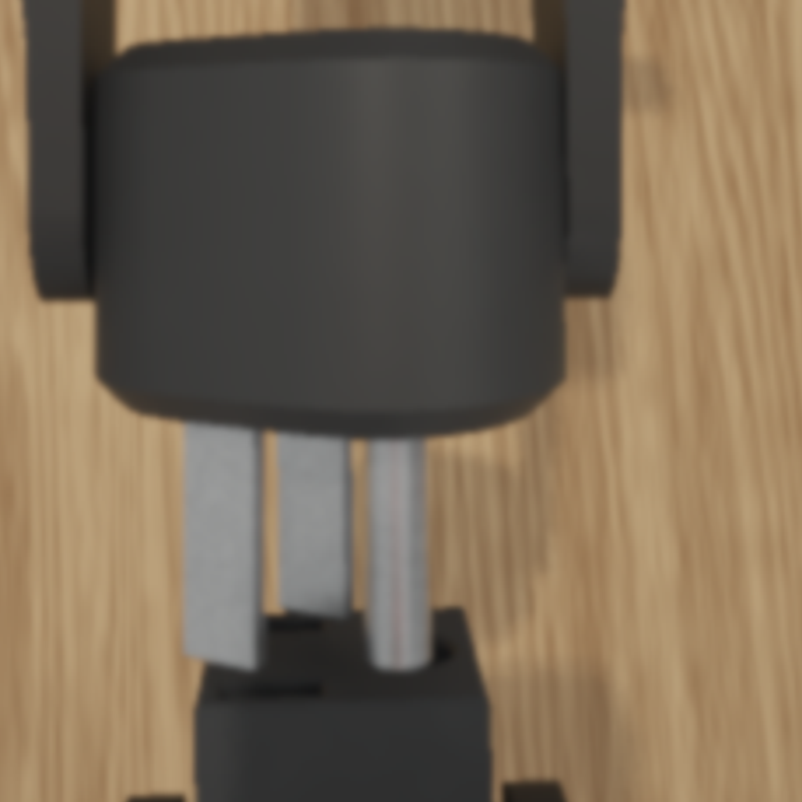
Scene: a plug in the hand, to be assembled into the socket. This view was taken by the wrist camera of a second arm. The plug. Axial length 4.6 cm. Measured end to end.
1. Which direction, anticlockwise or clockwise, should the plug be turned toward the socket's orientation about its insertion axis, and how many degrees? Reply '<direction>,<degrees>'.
anticlockwise,31.3

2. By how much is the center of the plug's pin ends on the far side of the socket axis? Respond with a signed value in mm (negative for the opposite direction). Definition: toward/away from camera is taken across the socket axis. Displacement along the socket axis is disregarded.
-4.4
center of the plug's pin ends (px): [329, 649]
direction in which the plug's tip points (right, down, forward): [0.01, 1.00, -0.08]
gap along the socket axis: 1.9 mm
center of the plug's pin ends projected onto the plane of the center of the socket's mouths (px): [329, 675]
